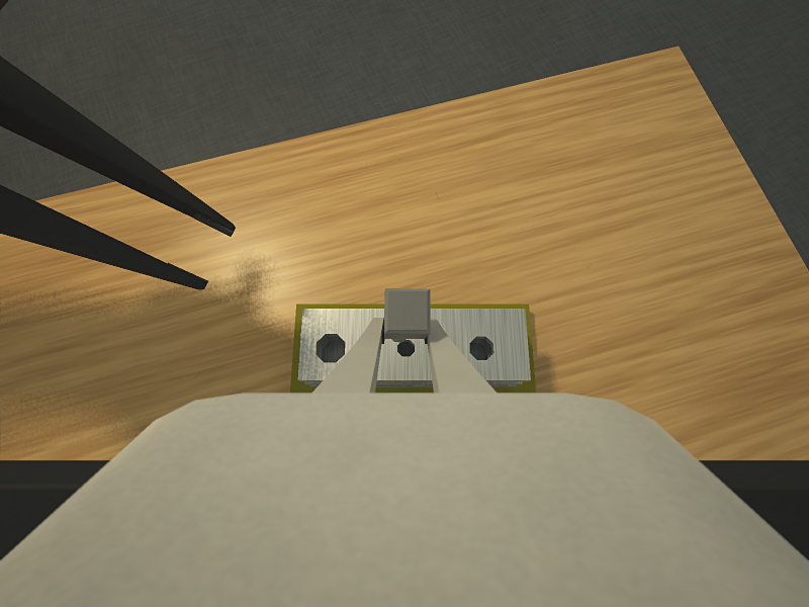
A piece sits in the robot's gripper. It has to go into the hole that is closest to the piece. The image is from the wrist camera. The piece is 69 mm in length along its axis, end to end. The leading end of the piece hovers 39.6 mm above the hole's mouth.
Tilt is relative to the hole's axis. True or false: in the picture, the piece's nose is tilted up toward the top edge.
True

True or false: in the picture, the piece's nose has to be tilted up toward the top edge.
False

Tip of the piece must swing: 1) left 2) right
2

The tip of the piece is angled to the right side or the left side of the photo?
It is angled to the left side.
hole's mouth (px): (406, 348)
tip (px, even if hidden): (398, 332)
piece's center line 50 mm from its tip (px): (404, 318)
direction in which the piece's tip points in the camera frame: [-0.05, 0.16, 0.99]
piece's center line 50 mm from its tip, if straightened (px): (396, 299)
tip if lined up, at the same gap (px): (406, 332)
